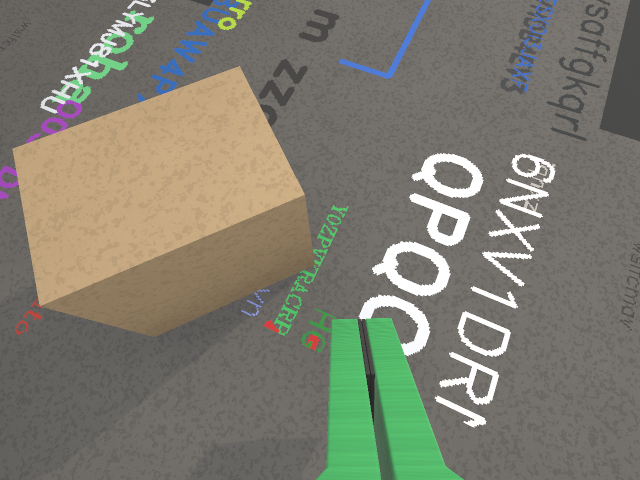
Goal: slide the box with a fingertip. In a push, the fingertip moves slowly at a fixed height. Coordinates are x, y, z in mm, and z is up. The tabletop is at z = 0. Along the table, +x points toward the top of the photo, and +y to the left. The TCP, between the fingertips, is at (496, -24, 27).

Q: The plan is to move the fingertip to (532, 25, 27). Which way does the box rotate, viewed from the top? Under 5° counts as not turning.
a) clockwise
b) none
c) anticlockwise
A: b

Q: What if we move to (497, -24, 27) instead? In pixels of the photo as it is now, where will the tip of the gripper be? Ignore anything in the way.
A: (361, 345)

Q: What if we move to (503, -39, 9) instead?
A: (396, 332)
